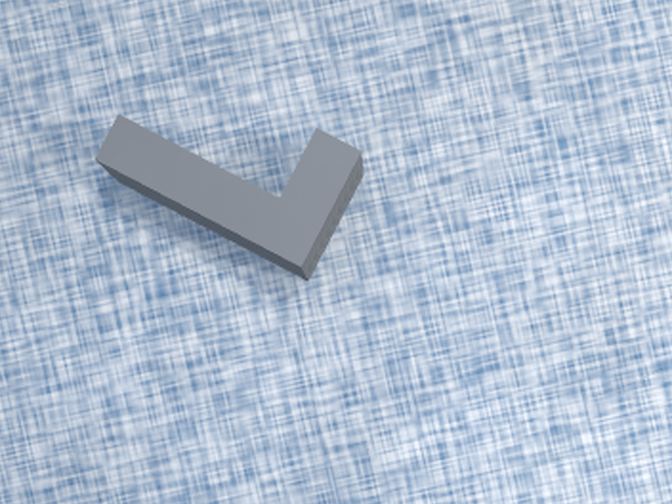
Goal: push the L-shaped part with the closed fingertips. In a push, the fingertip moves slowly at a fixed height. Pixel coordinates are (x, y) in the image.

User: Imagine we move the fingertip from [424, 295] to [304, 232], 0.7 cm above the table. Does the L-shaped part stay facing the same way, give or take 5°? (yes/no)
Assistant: yes
